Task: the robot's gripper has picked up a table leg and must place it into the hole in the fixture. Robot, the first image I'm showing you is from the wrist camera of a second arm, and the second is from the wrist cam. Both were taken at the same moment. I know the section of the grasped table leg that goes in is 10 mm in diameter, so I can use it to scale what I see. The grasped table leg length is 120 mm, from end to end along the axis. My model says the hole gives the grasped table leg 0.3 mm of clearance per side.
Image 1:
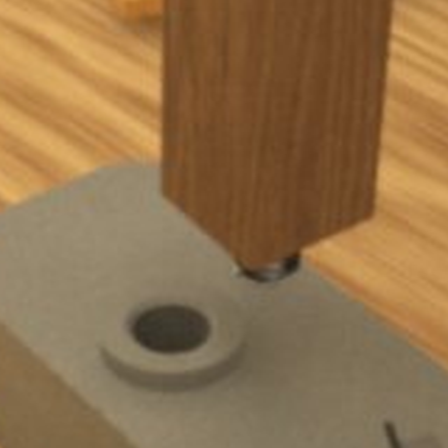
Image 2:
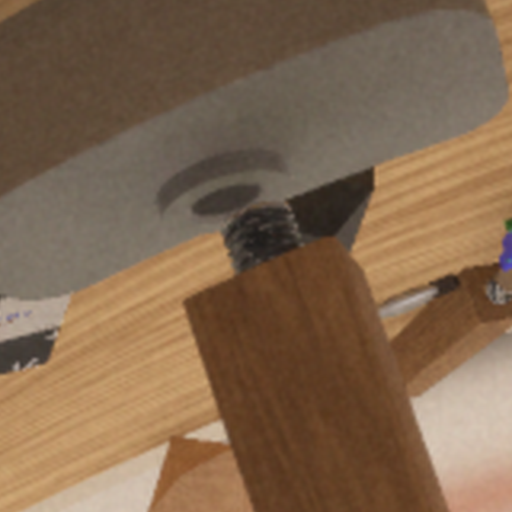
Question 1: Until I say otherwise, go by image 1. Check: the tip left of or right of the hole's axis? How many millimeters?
right, 12.3 mm
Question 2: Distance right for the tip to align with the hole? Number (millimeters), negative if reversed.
-12.3
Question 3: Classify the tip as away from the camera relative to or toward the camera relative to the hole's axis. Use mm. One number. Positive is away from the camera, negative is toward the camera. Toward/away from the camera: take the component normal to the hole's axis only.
2.1
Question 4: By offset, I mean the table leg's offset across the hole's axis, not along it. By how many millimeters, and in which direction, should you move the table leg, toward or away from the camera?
2.1 mm toward the camera
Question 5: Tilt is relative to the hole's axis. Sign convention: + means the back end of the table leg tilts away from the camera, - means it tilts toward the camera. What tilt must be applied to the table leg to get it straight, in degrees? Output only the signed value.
+2
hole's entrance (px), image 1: (171, 324)
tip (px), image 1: (263, 264)
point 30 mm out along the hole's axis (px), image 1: (168, 137)
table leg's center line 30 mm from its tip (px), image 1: (273, 73)
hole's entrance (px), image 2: (227, 204)
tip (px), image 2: (254, 217)
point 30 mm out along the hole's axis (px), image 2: (283, 391)
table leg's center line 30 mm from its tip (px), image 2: (325, 423)
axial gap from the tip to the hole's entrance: 8.4 mm
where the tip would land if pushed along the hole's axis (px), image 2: (239, 164)
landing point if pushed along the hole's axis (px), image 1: (262, 314)
